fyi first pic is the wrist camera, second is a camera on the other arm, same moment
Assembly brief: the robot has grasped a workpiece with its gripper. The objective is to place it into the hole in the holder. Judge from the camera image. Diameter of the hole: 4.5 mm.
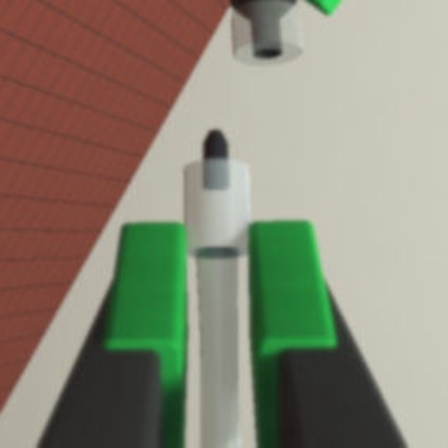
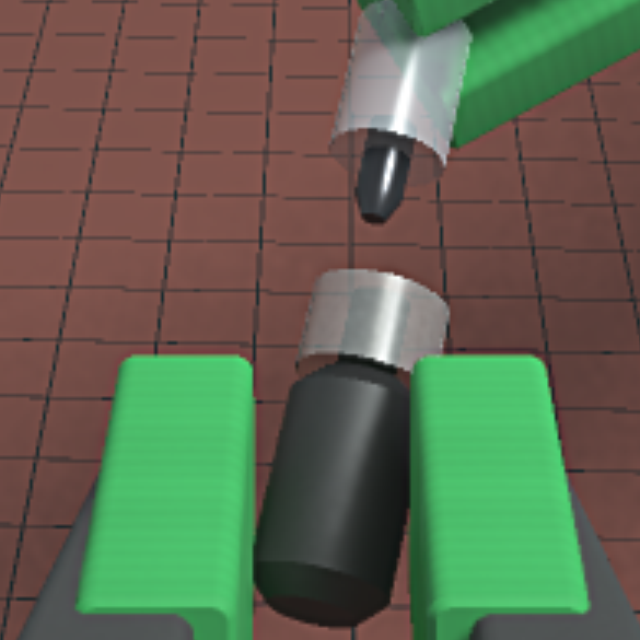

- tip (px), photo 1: [215, 131]
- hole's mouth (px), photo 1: [267, 53]
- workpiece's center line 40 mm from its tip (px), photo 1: [220, 412]
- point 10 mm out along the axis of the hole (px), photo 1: [272, 116]
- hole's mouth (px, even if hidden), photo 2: [381, 299]
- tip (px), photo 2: [373, 219]
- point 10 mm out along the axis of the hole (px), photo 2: [407, 181]
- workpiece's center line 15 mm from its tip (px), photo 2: [408, 61]
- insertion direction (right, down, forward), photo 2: [-0.21, 0.83, -0.52]
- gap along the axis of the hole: 10.4 mm
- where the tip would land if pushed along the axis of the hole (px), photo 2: [346, 337]
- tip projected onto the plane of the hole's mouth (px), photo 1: [211, 66]
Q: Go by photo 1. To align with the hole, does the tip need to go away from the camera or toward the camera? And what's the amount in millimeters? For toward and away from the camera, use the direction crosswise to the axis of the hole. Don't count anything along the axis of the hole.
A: toward, 4.1 mm
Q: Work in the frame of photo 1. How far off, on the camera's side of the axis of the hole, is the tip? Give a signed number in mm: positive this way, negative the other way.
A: -4.1
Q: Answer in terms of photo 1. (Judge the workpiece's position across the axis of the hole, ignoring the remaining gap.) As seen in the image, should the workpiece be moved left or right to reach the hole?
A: Right
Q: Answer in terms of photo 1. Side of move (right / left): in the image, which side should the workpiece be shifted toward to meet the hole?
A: Right
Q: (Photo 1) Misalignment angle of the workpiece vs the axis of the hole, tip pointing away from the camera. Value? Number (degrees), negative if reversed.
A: -1
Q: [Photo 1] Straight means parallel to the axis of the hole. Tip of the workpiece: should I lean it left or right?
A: Left.
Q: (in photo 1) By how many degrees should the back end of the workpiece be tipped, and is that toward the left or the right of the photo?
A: 2°, toward the right.
